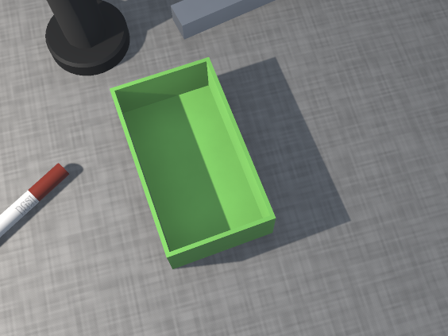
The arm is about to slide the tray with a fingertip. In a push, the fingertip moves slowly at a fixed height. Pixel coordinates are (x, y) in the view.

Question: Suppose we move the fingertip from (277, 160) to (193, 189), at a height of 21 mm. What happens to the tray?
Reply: It slides, and turns clockwise by about 30° (seen from above).
